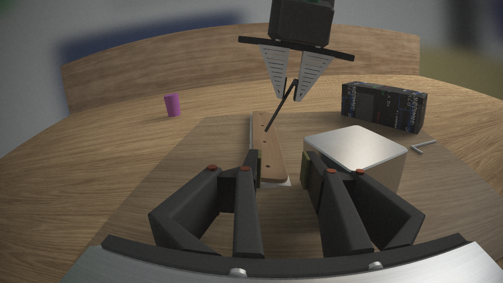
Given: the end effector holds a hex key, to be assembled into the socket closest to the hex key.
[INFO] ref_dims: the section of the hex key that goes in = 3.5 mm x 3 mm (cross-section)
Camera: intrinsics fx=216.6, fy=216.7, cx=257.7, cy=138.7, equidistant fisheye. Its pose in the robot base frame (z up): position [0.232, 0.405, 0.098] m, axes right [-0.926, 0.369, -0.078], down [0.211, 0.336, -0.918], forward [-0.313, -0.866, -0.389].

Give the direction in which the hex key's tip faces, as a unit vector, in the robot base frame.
[0.44, -0.29, -0.85]
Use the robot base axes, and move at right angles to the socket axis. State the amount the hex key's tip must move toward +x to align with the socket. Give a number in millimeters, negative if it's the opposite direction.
+1
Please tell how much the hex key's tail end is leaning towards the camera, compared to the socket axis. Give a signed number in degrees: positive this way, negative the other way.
+5
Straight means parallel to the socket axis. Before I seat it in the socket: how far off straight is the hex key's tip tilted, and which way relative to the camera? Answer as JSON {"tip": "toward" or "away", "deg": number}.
{"tip": "away", "deg": 5}
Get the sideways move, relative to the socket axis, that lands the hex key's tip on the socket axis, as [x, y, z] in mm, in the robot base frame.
[0.6, 2.3, -0.1]
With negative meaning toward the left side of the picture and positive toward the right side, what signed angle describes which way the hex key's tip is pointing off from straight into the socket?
-20°
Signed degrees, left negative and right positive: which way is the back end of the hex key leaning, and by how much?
+20°
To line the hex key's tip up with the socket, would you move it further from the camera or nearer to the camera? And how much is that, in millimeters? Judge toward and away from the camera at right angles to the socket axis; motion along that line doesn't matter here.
Unclear from this view: probably between 7 mm nearer and 5 mm further. A closer look or another angle would help.
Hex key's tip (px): (265, 131)
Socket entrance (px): (264, 141)
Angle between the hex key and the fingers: 20°
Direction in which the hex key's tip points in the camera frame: [-0.45, 0.78, 0.44]
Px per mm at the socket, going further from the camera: 0.4
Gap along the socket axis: 11 mm
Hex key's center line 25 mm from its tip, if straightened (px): (269, 107)
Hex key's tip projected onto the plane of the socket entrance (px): (264, 140)
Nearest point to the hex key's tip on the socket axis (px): (265, 132)
